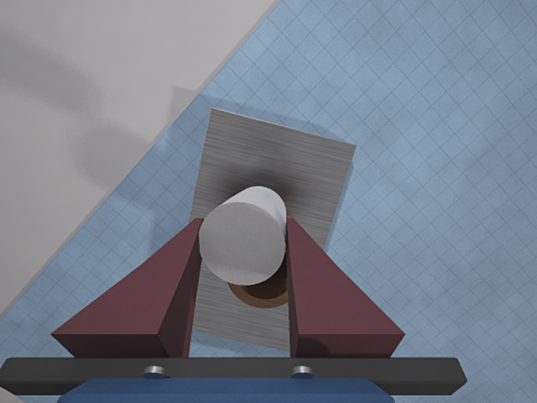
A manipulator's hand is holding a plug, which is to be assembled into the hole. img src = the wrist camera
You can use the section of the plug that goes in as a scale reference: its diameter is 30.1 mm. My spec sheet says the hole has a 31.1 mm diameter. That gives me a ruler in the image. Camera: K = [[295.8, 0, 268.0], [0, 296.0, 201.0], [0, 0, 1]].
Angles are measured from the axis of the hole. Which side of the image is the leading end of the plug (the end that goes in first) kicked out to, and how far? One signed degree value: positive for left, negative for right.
-7°
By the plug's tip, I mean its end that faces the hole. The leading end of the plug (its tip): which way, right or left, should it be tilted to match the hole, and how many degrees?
Left, 7°
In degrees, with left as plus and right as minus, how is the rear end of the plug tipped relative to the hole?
+7°
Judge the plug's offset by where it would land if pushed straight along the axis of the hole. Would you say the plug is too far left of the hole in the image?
Yes
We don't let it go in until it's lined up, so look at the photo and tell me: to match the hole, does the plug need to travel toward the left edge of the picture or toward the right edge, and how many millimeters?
Toward the right edge, 5.3 mm
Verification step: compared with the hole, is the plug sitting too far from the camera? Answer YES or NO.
NO
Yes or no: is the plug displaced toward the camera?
Yes
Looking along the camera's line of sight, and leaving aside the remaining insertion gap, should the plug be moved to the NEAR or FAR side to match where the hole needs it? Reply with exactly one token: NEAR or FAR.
FAR
